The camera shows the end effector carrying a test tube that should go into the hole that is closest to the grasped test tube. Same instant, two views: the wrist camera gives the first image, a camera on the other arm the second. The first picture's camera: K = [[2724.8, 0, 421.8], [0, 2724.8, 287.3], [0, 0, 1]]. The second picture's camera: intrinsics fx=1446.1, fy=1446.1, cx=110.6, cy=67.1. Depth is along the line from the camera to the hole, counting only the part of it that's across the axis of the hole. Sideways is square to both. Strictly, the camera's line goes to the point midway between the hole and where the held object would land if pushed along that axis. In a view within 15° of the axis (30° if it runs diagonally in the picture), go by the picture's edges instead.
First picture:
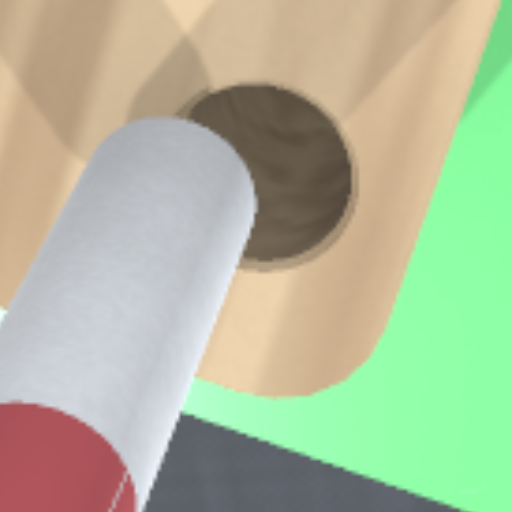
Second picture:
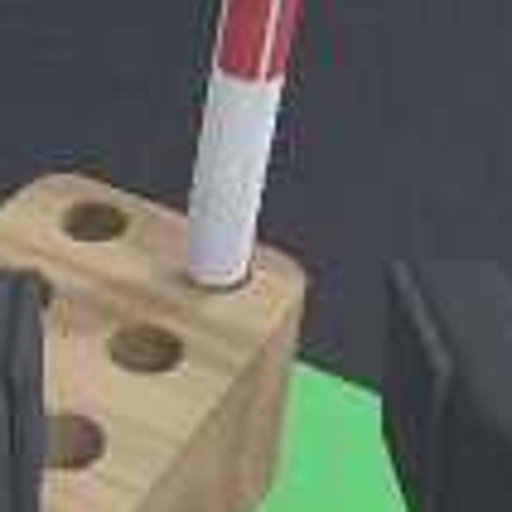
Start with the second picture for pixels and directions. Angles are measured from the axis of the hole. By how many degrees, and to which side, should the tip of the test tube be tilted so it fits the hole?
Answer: 3° to the right

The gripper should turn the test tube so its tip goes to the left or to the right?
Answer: So the tip goes to the right.

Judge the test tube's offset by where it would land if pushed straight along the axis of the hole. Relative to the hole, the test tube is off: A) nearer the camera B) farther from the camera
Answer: A

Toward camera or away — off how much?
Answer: 5.6 mm toward the camera.
